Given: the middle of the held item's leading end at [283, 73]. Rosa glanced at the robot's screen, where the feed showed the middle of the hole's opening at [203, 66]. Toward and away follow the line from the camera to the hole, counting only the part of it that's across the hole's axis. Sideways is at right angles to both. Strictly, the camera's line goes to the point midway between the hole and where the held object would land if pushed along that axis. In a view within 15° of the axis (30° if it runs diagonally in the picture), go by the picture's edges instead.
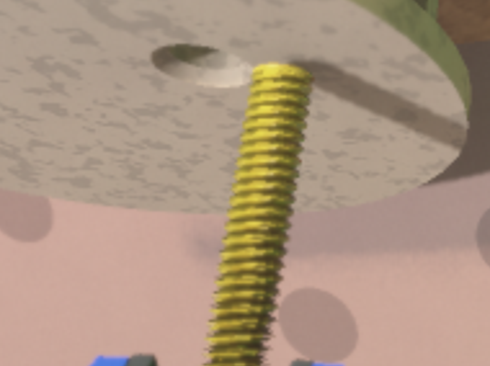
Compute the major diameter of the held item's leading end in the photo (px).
63
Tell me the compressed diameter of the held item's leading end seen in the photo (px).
19
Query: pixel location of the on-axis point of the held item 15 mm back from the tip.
[257, 230]
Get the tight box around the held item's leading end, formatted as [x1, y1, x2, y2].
[252, 62, 314, 83]
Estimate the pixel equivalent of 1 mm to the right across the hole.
10.8
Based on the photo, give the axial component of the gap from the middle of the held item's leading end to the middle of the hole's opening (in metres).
0.001
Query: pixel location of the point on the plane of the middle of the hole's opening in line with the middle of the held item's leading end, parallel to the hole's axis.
[286, 60]
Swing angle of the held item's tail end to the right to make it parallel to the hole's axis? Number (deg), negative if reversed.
-2
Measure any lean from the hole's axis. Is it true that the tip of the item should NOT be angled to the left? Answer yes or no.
yes
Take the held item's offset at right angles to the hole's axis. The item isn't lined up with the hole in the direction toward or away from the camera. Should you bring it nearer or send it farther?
Farther
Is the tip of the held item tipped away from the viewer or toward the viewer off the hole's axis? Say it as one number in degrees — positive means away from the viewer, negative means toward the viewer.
-5
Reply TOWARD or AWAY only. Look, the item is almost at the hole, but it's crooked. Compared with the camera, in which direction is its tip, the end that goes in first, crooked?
TOWARD
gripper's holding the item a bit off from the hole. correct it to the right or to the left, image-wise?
to the left
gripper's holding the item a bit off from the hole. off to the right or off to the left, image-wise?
to the right
